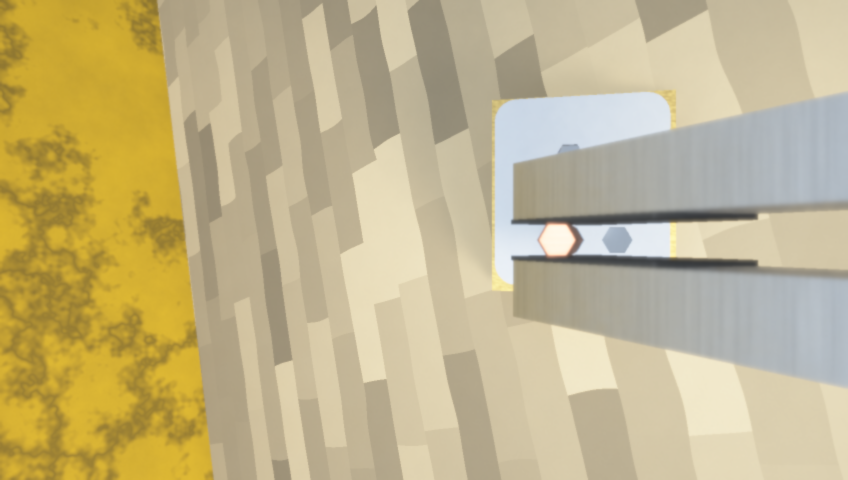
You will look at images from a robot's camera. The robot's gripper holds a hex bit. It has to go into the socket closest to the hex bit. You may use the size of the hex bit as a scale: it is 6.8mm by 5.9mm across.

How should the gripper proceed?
It's lined up and straight, so push it straight in.

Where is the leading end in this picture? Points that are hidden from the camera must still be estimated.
(568, 240)

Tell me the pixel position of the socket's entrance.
(569, 240)

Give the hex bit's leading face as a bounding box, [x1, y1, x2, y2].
[556, 229, 580, 250]

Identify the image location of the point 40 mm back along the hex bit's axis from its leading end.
(558, 240)

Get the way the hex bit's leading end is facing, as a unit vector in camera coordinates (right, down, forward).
[0.26, 0.00, 0.97]

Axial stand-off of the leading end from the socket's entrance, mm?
Can't tell exactly when looking along the axis: about 0 to 13 mm. A side view would settle it.

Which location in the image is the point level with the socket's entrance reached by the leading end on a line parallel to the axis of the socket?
(569, 239)
